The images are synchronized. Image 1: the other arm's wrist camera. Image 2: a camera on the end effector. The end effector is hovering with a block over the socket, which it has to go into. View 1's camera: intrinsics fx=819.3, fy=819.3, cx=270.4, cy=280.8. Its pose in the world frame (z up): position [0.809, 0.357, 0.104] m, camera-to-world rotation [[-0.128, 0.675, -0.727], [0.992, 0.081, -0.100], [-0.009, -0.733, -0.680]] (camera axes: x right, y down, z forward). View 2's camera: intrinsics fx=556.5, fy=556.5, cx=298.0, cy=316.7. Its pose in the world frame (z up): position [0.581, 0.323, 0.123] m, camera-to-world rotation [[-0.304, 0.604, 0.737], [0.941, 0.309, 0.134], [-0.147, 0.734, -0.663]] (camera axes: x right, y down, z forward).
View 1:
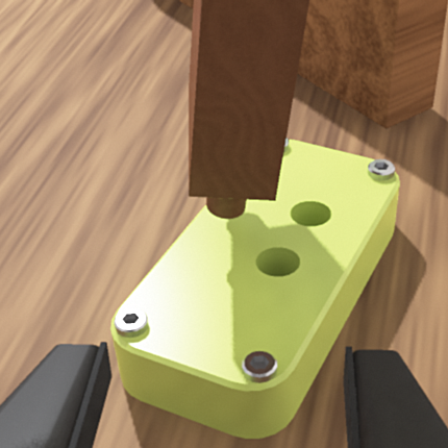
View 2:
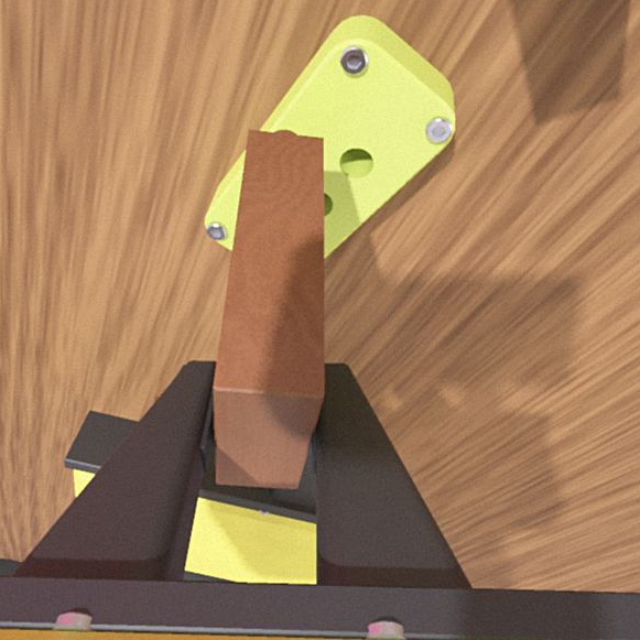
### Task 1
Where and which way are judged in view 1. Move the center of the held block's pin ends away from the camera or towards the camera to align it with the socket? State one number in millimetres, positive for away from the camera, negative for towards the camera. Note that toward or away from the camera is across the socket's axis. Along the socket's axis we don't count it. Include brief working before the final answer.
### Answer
View 1: leading end at [224, 180], socket at [295, 236]
View 2: leading end at [281, 171], socket at [336, 184]
Let g be the gap along the axis, d the offset away from view 1's camera, and s the offset to the right in view 1
s ≈ -15.1 mm
In view 1 it looks 12.1 mm out along the axis: 0.77 g + 0.64 d + 0.03 s = 12.1
In view 2 it looks -0.9 mm out along the axis: 0.57 g - 0.82 d + 0.05 s = -0.9
Solving: g = 10.2 mm, d = 7.3 mm
Answer: -7.3
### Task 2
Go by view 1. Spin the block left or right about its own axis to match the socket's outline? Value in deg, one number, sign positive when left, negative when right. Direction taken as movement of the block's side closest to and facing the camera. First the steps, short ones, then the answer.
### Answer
Across its leading end, its midline runs from [206, 179] to [242, 181]
Matched to the socket, that would run from [208, 173] to [241, 186]
So it's rolled about 29° right
Answer: 29
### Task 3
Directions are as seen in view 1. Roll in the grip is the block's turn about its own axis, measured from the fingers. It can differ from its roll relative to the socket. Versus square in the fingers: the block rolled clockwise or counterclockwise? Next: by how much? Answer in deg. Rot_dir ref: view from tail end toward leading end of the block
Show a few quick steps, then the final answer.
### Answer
Across its leading end, its midline runs from [206, 179] to [242, 181]
Square in the fingers, that would run from [206, 180] to [242, 179]
So it's rolled about 6° clockwise
Answer: 6° clockwise
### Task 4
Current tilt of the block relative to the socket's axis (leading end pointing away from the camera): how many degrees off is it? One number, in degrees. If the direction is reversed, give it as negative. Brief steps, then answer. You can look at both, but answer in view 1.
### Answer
If it were straight, the block would be seen about 54° from end-on
It's seen about 51° from end-on
Its tail end leans 54 - 51 = 3° towards the camera, so its leading end points away from the camera
Answer: 3
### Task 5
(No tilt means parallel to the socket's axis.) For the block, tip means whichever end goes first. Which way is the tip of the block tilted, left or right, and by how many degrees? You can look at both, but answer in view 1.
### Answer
Left, 8 degrees
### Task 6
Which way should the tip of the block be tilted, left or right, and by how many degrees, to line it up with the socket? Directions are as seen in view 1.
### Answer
Right, 8 degrees
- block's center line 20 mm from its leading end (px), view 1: [232, 102]
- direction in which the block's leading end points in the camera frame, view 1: [-0.12, 0.69, 0.71]
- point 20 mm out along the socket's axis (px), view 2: [328, 229]
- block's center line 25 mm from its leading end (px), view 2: [276, 239]
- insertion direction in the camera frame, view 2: [0.15, -0.73, 0.66]
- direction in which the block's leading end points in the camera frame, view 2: [0.03, -0.79, 0.61]
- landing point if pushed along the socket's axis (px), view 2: [287, 150]
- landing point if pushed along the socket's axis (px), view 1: [226, 217]
